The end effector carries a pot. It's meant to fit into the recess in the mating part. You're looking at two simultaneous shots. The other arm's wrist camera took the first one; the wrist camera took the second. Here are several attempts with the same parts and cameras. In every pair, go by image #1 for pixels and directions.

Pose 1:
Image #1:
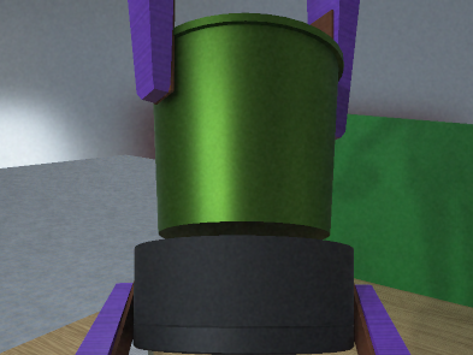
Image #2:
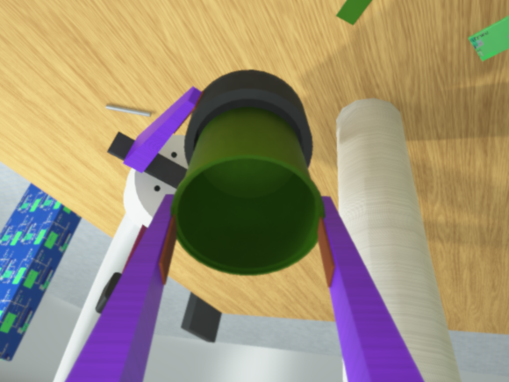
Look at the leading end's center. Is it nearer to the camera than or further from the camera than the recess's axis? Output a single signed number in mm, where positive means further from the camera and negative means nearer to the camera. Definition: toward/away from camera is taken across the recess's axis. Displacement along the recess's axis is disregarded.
0
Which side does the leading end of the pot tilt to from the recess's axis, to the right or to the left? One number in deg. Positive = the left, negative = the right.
0
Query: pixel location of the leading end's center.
x=244, y=236

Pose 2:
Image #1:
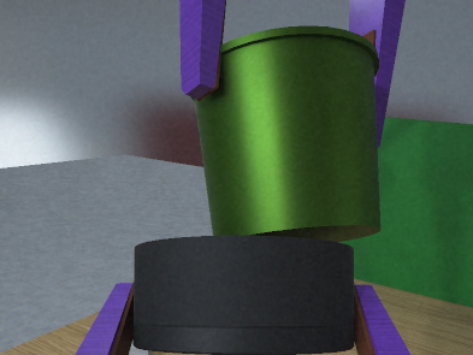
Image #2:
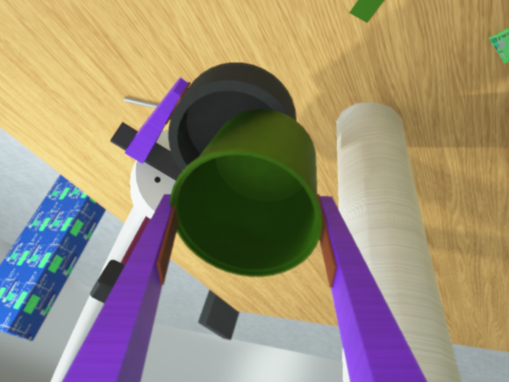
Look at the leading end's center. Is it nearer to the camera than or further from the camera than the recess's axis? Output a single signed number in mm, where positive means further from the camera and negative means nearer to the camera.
6
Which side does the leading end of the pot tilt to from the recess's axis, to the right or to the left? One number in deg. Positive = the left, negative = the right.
-5
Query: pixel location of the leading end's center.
x=296, y=239

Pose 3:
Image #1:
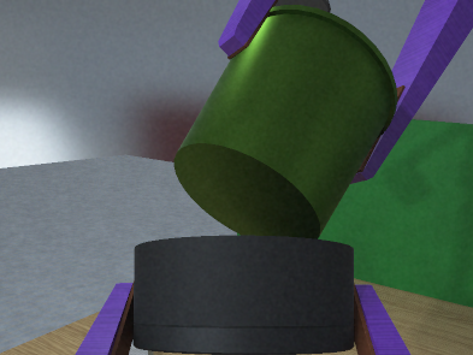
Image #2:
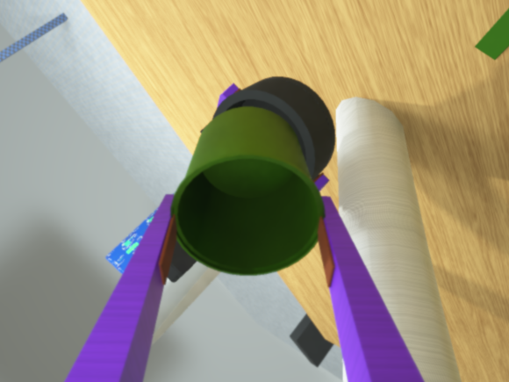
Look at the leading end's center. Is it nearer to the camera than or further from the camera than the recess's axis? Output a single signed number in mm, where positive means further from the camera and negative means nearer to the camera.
6
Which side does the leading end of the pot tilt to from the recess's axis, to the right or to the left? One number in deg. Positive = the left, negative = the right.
27
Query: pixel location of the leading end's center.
x=245, y=201

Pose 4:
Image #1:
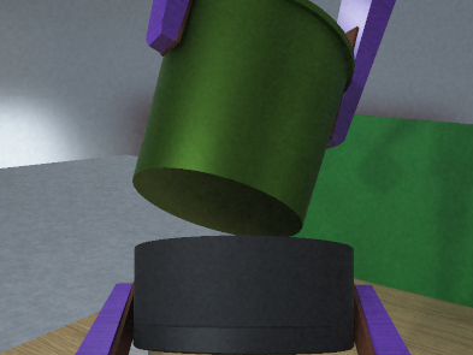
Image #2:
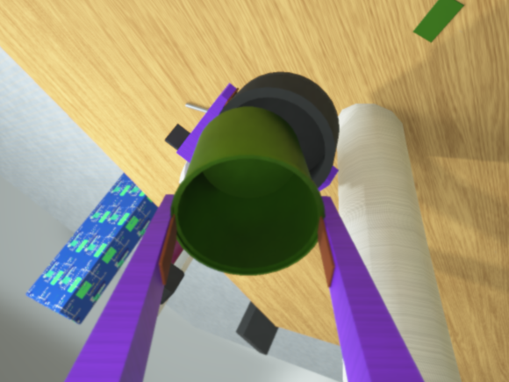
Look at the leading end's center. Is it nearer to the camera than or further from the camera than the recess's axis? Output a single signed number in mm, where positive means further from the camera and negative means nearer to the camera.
-4
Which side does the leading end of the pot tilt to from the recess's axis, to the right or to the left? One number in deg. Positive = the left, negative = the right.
14
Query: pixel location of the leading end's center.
x=217, y=207
